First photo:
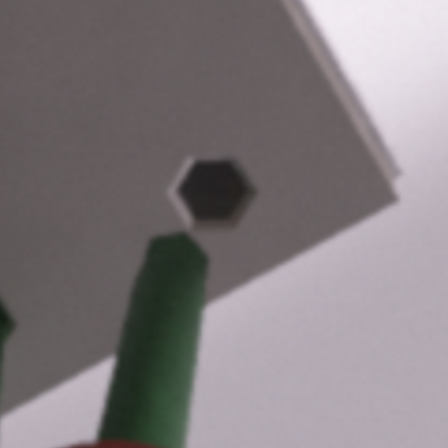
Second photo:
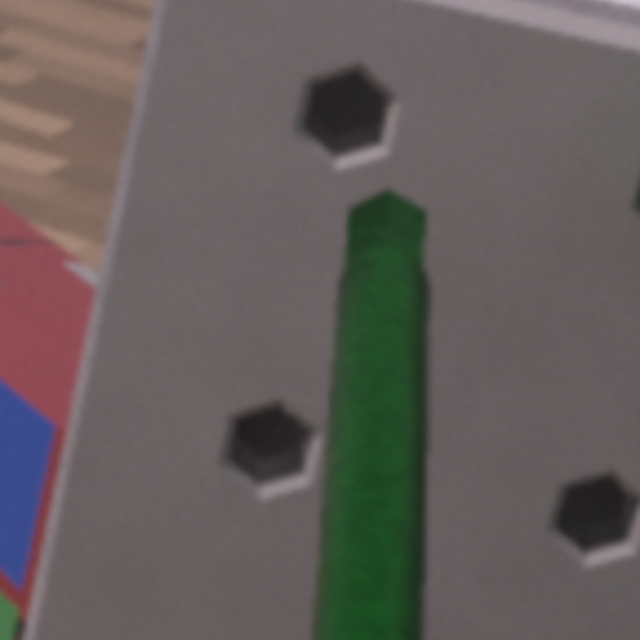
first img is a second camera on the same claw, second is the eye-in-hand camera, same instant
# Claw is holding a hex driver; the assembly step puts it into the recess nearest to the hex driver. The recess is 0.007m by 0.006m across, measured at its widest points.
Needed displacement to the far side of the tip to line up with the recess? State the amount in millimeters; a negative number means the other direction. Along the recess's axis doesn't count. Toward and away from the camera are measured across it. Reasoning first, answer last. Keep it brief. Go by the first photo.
The first photo: tip at x=174, y=262, recess at x=212, y=192
The second photo: tip at x=386, y=227, recess at x=347, y=117
Let g be the gap along the axis, d the offset away from the first photo's camera, and s the offset to the right in the first photo
s ≈ -4.1 mm
In the first photo it looks 5.6 mm out along the axis: 0.36 g + 0.93 d + 0.02 s = 5.6
In the second photo it looks 7.7 mm out along the axis: 0.23 g - 0.76 d - 0.6 s = 7.7
Solving: g = 18.9 mm, d = -1.2 mm
Answer: 1.2
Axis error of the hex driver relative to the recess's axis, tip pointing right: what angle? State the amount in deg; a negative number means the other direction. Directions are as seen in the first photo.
4
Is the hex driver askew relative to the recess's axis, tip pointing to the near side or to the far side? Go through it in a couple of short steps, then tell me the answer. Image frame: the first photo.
If it were straight, the hex driver would be seen about 23° from end-on
It's seen about 15° from end-on
Its rear end leans 23 - 15 = 8° to the near side, so its tip points to the far side
Answer: Far side
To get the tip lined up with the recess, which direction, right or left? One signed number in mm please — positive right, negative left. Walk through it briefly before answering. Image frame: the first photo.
Tip at x=174, y=262, recess at x=212, y=192
Gap along the axis ≈ 18.6 mm
Pushed straight in, it lands at x=167, y=186
Its miss has a component of 43.7 px left
Scale that way ≈ 10.57 px/mm
Offset = 43.7 / 10.57 = 4.1 mm
Answer: 4.1
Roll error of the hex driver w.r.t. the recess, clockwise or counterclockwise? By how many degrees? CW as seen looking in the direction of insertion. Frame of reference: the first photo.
Counterclockwise, 12 degrees
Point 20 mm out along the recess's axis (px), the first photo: x=223, y=275
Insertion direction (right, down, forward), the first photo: [-0.07, -0.35, 0.94]
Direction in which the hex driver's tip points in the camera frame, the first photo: [0.01, -0.21, 0.98]
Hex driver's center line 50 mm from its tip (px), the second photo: x=369, y=599
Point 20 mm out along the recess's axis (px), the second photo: x=349, y=185
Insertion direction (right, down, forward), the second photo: [-0.06, -0.35, 0.93]
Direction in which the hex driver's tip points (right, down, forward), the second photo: [-0.02, -0.50, 0.87]
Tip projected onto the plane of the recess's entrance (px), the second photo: x=382, y=160
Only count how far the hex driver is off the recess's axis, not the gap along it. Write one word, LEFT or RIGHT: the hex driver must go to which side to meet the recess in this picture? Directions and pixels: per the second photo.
LEFT
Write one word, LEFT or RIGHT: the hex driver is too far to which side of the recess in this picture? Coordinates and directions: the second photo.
RIGHT
